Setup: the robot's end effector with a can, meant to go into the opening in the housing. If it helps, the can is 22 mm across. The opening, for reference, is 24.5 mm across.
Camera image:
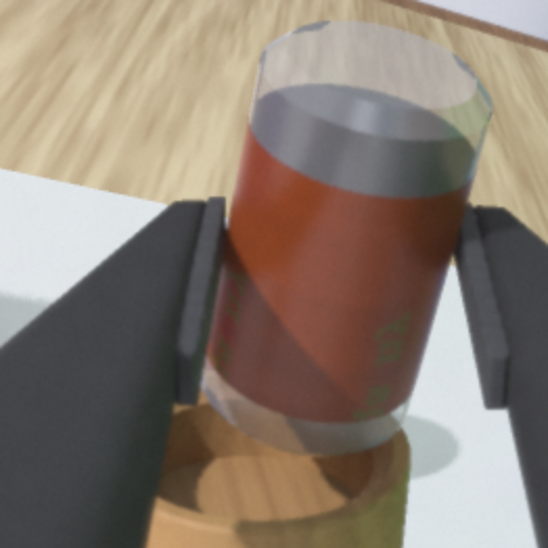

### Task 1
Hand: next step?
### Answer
Swing the can's rear end 8 degrees left and 7 degrees away from the camera, pivoting on its leading end. Move the can 0.0044 m left and 0.0037 m toward the camera. Then slide it straight in.

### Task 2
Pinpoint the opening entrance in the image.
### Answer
(256, 441)

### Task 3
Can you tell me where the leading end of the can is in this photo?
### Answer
(301, 400)

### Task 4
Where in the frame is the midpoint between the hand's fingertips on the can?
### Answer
(339, 222)

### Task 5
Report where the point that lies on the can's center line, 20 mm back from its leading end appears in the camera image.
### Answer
(340, 239)

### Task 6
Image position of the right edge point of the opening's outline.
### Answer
(374, 446)

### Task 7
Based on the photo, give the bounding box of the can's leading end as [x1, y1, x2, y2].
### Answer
[215, 349, 385, 456]

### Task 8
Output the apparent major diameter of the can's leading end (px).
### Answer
172

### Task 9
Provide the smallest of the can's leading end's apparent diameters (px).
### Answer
102

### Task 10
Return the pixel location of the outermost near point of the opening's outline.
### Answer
(250, 508)

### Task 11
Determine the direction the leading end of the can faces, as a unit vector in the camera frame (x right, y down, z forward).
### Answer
[-0.22, 0.85, 0.49]

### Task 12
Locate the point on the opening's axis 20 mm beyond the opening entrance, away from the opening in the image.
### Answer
(265, 264)

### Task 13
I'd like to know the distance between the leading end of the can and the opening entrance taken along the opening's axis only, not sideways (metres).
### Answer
0.0029

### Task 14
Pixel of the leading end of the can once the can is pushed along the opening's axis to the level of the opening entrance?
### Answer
(299, 424)

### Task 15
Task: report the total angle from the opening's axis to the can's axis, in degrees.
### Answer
11
